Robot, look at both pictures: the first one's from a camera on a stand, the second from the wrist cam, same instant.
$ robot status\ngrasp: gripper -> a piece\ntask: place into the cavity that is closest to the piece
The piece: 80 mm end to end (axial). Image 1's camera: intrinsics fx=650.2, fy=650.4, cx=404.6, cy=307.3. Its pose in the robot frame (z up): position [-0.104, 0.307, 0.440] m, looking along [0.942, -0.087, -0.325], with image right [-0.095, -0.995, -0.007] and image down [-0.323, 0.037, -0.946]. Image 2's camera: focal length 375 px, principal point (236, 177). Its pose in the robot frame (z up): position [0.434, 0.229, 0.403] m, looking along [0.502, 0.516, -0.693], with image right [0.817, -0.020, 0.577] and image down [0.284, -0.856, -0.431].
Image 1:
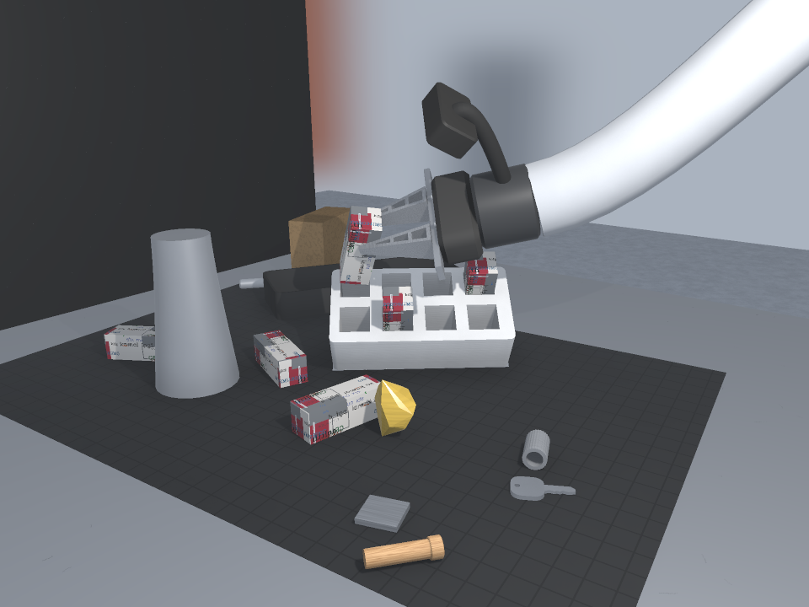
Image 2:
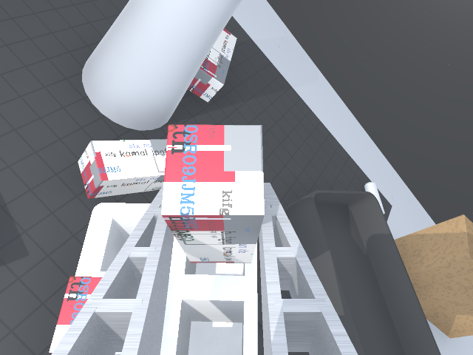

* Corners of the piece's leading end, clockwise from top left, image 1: (340, 262), (367, 264), (367, 285), (340, 283)
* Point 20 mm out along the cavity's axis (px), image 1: (354, 272)
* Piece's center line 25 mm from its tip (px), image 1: (357, 257)

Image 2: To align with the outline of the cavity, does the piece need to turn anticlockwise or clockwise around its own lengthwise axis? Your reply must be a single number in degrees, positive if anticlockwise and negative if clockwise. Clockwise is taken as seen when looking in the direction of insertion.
-2
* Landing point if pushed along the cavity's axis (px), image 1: (354, 282)
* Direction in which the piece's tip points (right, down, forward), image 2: [-0.01, 0.38, 0.93]
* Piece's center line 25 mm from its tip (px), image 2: (219, 219)
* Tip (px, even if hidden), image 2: (221, 233)
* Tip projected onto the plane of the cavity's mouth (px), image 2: (222, 245)
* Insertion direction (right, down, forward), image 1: [-0.02, 0.59, 0.81]
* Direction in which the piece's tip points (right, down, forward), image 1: [-0.20, 0.59, 0.78]
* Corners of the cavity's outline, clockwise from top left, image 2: (190, 220), (245, 221), (244, 276), (184, 274)
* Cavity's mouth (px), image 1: (355, 285)

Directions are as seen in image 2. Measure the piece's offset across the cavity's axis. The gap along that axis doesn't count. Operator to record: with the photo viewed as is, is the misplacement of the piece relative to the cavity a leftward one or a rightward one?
Rightward
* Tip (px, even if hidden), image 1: (353, 273)

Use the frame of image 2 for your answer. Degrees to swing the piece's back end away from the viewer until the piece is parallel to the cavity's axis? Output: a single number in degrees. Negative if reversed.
11

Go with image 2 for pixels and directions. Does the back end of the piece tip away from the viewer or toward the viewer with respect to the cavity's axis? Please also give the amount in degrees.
11° toward
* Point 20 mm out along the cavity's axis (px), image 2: (214, 230)
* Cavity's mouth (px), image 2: (216, 246)

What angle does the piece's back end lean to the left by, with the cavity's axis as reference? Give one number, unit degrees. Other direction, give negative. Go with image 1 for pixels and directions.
-11

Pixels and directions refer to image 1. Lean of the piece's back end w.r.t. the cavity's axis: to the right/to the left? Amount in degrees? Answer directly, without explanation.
11° right
